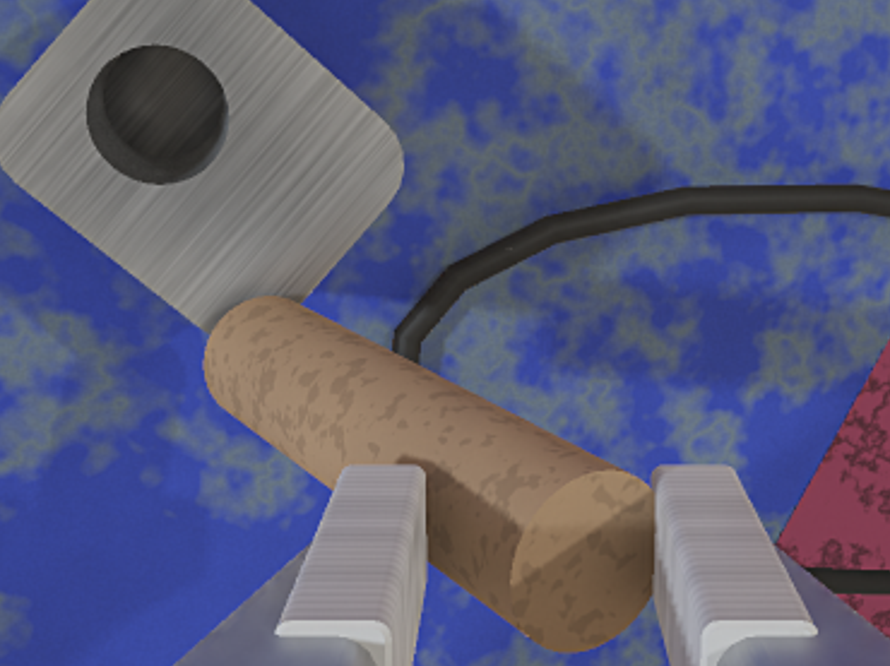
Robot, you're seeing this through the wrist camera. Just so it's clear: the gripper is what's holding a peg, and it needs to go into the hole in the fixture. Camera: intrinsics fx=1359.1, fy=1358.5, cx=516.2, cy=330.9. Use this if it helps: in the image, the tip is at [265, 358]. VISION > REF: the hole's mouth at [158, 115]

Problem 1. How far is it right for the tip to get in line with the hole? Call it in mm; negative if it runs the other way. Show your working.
Tip at [265, 358], hole at [158, 115]
Gap along the axis ≈ 3.5 mm
Pushed straight in, it lands at [264, 353]
Its miss has a component of 93.4 px right
Scale that way ≈ 6.61 px/mm
Offset = 93.4 / 6.61 = 14.1 mm
Final answer: -14.1
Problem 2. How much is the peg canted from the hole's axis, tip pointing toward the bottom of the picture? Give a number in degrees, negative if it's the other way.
-2
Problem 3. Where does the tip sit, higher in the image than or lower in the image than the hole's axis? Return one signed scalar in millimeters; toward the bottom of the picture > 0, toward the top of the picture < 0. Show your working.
Tip at [265, 358], hole at [158, 115]
Gap along the axis ≈ 3.5 mm
Pushed straight in, it lands at [264, 353]
Its miss has a component of 241.2 px toward the bottom of the picture
Scale that way ≈ 6.39 px/mm
Offset = 241.2 / 6.39 = 37.7 mm
Final answer: +37.7
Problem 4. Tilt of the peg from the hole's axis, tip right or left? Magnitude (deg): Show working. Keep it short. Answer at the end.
Tip at [265, 358]
50 mm back along its center line: [417, 453]
If it were straight, that would be at [286, 456]
The difference has a component of 133.8 px right
At about 8.06 px/mm, that's 133.8 / 8.06 = 16.6 mm
Its back end leans asin(16.6 / 50) = 19° that way, so its tip points left
Final answer: left, 19 degrees
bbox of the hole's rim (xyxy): [86, 45, 229, 184]
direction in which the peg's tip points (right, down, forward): [-0.54, -0.23, 0.81]
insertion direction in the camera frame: [-0.23, -0.22, 0.95]
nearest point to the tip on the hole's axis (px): [157, 117]
